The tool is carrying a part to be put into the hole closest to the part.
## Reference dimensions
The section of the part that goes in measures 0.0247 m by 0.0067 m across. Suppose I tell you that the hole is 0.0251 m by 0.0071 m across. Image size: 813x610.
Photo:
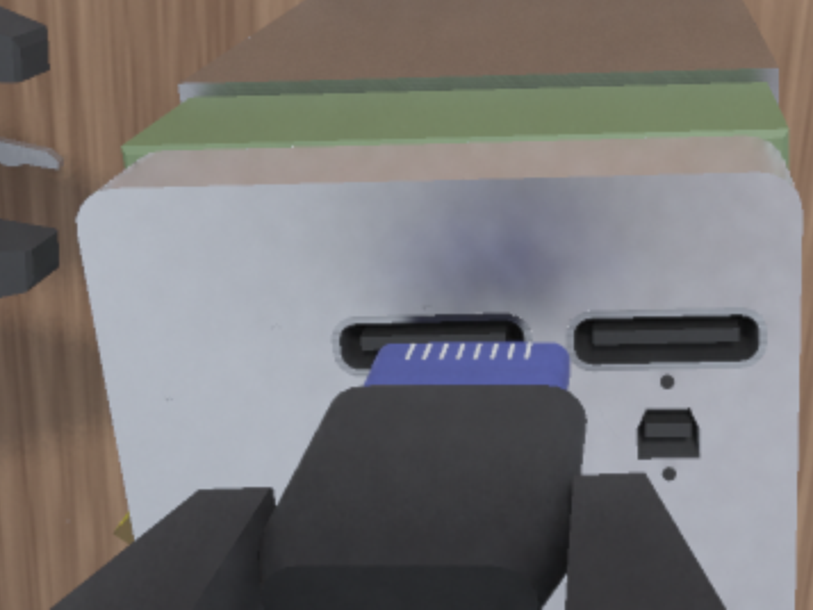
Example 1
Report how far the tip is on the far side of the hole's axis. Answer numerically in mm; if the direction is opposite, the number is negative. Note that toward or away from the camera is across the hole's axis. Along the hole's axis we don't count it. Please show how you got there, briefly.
Tip at (474, 365), hole at (432, 345)
Gap along the axis ≈ 7.4 mm
Pushed straight in, it lands at (482, 334)
Its miss has a component of 23.9 px nearer to the camera
Scale that way ≈ 6.57 px/mm
Offset = 23.9 / 6.57 = 3.6 mm
Answer: -3.6
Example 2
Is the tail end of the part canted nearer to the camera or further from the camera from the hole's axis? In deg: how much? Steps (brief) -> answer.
Tip at (474, 365)
30 mm back along its center line: (420, 535)
If it were straight, that would be at (429, 534)
The difference has a component of 2.9 px further from the camera
At about 8.48 px/mm, that's 2.9 / 8.48 = 0.3 mm
Its tail end leans asin(0.3 / 30) = 1° that way, so its tip points nearer to the camera
Answer: 1 degree further
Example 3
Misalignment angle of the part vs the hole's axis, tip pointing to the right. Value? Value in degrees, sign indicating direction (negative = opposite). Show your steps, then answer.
Tip at (474, 365)
30 mm back along its center line: (420, 535)
If it were straight, that would be at (429, 534)
The difference has a component of 8.3 px to the left
At about 10.13 px/mm, that's 8.3 / 10.13 = 0.8 mm
Its tail end leans asin(0.8 / 30) = 2° that way, so its tip points to the right
Answer: 2
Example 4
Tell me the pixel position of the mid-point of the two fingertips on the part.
(427, 514)
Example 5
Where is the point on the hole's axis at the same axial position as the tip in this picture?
(421, 376)
